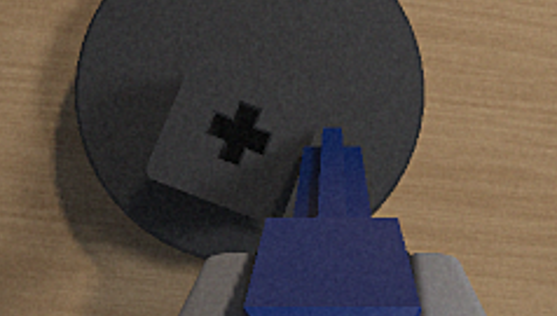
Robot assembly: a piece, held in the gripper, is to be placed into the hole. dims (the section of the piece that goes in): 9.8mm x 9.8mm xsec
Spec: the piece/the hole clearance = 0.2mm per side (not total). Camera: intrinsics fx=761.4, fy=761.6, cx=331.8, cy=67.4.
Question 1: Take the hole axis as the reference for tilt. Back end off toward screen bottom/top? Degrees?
Toward screen bottom, 18°

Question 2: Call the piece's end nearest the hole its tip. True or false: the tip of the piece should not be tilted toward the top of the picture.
True

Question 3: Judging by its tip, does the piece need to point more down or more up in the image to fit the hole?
down

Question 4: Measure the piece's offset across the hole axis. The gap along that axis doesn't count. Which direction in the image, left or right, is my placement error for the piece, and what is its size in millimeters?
Right, 16.1 mm

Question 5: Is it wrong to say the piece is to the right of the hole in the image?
No

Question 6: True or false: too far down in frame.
True

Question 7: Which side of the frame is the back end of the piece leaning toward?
Left

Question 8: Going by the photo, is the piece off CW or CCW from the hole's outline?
It's off 22° CCW.
